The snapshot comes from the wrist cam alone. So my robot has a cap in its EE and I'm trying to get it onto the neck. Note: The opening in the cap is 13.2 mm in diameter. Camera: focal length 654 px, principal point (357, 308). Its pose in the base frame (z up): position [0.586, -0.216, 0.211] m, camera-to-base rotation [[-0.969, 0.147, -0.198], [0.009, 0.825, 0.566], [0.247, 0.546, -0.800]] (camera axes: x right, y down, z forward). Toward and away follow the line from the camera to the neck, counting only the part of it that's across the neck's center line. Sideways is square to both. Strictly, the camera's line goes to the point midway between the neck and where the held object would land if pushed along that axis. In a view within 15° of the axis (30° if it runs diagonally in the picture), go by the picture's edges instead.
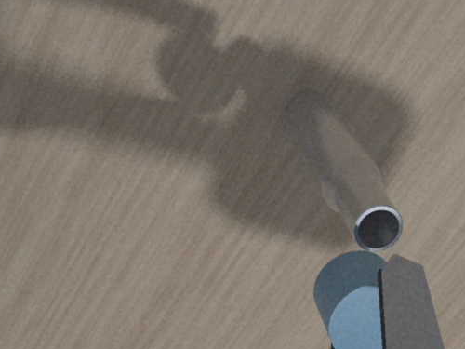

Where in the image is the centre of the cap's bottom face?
(354, 288)
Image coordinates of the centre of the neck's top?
(378, 229)
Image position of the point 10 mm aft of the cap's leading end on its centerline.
(366, 311)
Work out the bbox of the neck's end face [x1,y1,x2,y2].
[353, 205, 403, 252]
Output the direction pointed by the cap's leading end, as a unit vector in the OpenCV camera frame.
[-0.25, -0.49, 0.84]
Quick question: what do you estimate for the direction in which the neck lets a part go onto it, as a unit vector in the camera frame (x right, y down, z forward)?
[-0.25, -0.55, 0.80]
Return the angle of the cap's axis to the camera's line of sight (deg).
31
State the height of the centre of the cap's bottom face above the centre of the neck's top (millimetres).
11
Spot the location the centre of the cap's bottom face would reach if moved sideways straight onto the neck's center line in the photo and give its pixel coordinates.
(392, 252)
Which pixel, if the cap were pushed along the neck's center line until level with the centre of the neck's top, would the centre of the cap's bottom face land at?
(342, 263)
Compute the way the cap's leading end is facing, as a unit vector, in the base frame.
[0.01, 0.07, -1.00]
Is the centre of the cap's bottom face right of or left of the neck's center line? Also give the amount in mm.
11 mm left
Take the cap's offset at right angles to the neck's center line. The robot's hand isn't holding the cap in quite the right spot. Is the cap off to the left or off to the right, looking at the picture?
It's off to the left.
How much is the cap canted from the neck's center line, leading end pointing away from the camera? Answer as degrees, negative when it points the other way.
+4
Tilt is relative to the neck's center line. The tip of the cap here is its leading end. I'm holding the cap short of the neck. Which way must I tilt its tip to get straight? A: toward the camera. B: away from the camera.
A
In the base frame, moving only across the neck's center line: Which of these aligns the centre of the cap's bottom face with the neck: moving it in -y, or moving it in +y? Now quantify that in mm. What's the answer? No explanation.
7 mm -y
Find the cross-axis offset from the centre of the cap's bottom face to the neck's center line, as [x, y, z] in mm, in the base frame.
[-8.5, -7.4, 0.0]
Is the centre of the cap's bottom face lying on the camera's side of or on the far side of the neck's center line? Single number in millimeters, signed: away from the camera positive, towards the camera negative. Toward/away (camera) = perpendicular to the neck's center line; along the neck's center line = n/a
+3
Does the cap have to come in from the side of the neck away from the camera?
Yes
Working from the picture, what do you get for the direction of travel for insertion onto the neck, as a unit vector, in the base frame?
[0.00, 0.00, -1.00]
